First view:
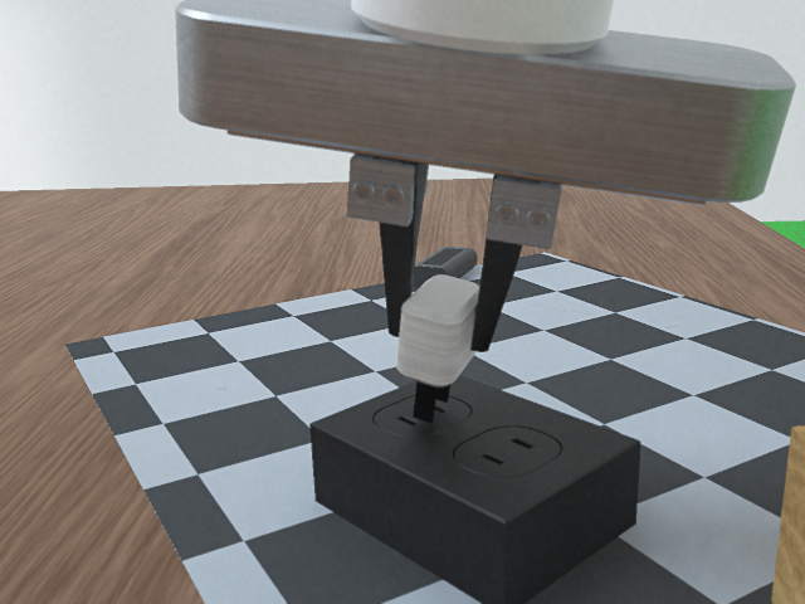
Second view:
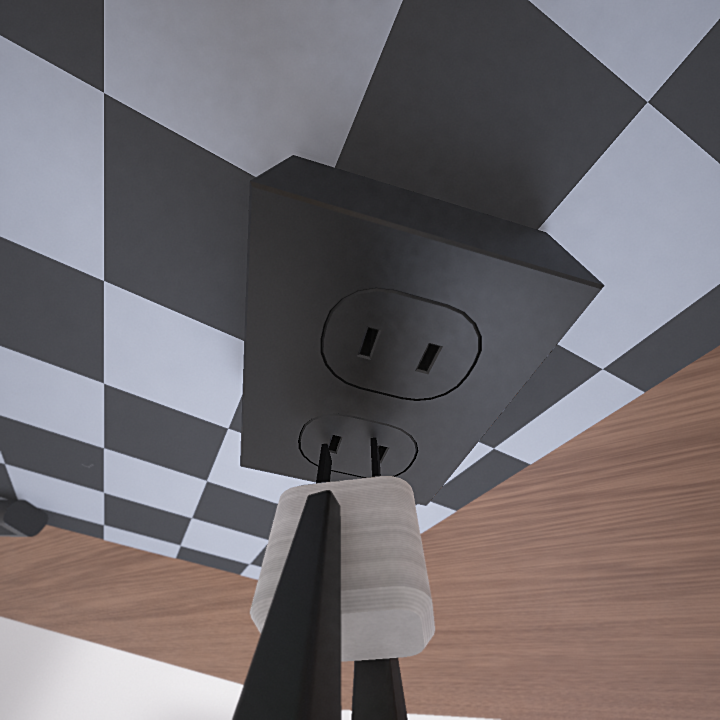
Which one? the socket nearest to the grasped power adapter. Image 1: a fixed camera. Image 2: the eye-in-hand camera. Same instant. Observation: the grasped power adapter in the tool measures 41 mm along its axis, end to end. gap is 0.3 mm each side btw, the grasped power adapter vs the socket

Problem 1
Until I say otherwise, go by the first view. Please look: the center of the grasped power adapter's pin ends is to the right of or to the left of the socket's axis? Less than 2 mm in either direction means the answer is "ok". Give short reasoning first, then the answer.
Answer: Tip at [430, 409], socket at [422, 414]
Gap along the axis ≈ 1.4 mm
Pushed straight in, it lands at [430, 413]
Its miss has a component of 8.2 px right
Scale that way ≈ 3.18 px/mm
Offset = 8.2 / 3.18 = 2.6 mm
Answer: Right
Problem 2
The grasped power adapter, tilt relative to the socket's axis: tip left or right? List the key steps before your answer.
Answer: Tip at [430, 409]
30 mm back along its center line: [441, 326]
If it were straight, that would be at [428, 319]
The difference has a component of 12.3 px right
At about 3.34 px/mm, that's 12.3 / 3.34 = 3.7 mm
Its back end leans asin(3.7 / 30) = 7° that way, so its tip points left
Answer: Left
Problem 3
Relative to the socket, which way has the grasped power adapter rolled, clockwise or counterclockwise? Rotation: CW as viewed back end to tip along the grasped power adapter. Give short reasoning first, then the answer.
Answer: Across its tip, its midline runs from [421, 406] to [440, 412]
Matched to the socket, that would run from [423, 404] to [437, 414]
So it's rolled about 24° counterclockwise
Answer: Counterclockwise
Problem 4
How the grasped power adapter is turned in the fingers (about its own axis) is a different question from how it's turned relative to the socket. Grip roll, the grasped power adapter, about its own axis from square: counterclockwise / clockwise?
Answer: Clockwise
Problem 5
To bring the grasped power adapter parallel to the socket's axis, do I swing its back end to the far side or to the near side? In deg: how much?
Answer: Far side, 10°
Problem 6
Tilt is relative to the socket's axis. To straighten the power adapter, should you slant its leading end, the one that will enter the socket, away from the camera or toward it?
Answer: toward
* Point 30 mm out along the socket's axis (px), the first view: [419, 323]
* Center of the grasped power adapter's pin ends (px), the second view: [350, 448]
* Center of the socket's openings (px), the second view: [357, 449]
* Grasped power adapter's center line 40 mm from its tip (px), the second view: [344, 631]
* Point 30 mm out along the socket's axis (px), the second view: [343, 576]
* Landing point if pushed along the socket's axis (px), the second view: [351, 444]
